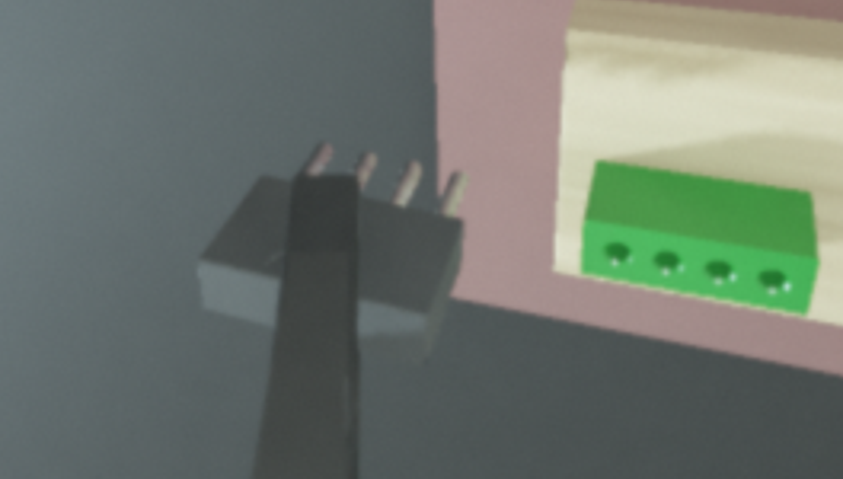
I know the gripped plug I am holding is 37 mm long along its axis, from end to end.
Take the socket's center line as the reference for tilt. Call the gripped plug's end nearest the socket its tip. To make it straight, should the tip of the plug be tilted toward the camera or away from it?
The tip should be tilted 4° toward the camera.
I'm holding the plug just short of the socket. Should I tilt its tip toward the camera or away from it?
Toward the camera.
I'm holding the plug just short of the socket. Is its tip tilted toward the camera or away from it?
Away from the camera.
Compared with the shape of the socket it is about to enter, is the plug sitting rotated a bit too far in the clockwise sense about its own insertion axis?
Yes
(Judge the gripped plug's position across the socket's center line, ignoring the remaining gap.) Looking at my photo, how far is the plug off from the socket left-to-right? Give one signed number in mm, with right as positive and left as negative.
-51.6 mm
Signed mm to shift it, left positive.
-51.6 mm
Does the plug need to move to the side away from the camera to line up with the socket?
Yes
